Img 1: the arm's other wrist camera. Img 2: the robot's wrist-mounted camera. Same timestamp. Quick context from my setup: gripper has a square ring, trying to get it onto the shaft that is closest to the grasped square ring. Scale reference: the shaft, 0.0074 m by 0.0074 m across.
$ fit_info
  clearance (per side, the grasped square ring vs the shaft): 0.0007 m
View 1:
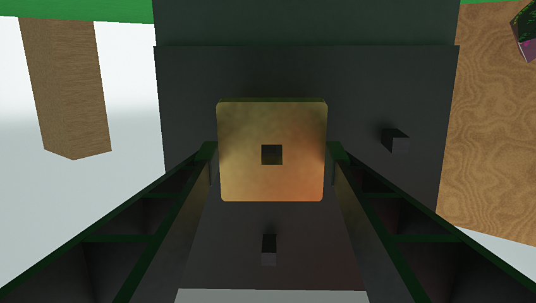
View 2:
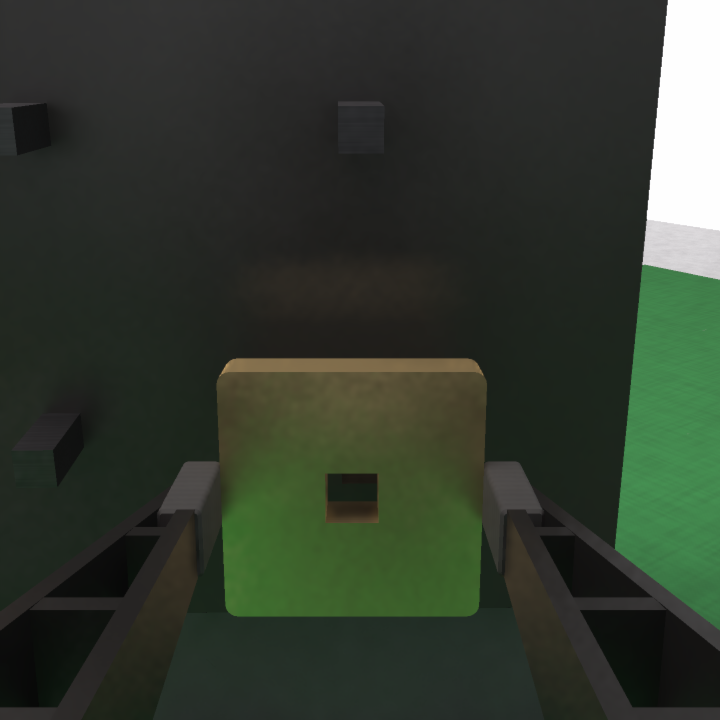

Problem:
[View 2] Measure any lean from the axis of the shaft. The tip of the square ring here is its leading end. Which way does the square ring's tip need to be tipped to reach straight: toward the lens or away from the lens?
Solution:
Toward the lens, by 4°.
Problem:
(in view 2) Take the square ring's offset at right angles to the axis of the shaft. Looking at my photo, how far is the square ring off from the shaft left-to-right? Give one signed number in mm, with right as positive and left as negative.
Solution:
-1.8 mm
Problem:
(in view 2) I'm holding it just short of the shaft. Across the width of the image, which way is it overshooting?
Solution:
To the left.
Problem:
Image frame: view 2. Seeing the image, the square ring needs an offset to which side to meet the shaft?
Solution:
The right
